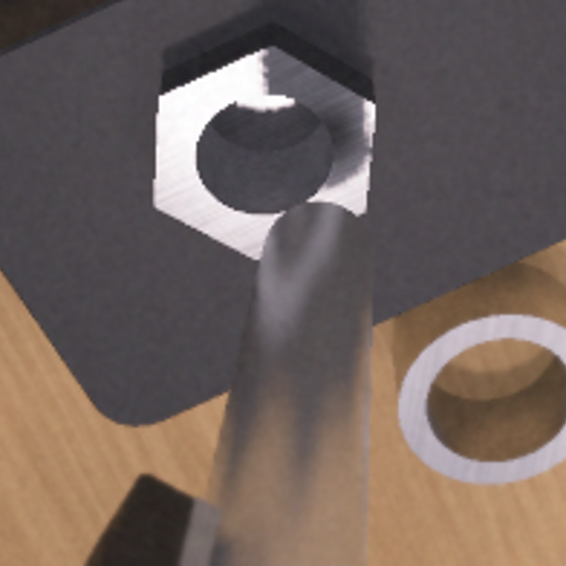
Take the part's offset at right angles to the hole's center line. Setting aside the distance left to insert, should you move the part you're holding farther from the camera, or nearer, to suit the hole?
Nearer
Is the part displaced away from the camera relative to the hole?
Yes
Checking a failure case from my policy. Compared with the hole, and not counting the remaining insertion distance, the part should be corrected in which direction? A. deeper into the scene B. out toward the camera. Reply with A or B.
B
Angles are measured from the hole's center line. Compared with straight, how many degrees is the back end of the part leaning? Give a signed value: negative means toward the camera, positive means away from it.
-13.6°
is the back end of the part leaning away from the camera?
no
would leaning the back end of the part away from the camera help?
yes
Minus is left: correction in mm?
-5 mm
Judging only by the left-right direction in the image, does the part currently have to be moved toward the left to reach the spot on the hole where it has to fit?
Yes
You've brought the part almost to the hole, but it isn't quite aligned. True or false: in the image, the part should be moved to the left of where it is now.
True
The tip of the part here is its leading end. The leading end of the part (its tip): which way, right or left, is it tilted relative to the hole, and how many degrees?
Right, 4.0°
